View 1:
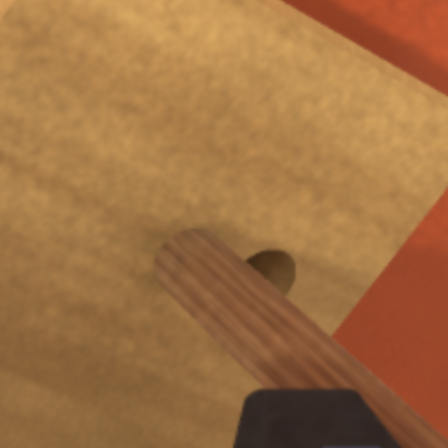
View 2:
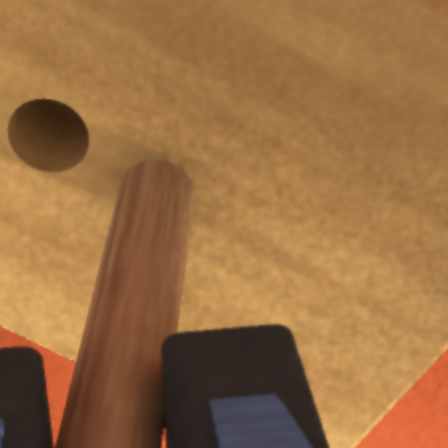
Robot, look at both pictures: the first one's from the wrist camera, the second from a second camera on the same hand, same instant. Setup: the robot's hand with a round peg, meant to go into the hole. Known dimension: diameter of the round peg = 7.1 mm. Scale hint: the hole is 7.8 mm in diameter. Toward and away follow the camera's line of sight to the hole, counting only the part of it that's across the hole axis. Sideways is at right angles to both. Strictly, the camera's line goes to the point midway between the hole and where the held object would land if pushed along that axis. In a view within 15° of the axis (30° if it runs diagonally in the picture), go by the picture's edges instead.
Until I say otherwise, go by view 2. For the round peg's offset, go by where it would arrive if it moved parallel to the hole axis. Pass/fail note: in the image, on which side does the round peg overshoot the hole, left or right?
Right
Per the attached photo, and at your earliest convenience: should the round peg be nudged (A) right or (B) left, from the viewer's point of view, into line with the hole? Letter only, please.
B
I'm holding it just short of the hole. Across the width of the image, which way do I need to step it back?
To the left.
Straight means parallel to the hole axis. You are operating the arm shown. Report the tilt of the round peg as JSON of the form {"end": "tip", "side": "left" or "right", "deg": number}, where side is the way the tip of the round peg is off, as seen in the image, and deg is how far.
{"end": "tip", "side": "left", "deg": 2}
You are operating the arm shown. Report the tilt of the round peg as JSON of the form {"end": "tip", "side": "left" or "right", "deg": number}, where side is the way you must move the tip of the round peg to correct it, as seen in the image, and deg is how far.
{"end": "tip", "side": "right", "deg": 2}
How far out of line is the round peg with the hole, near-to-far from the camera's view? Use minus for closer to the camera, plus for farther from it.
+1.0 mm
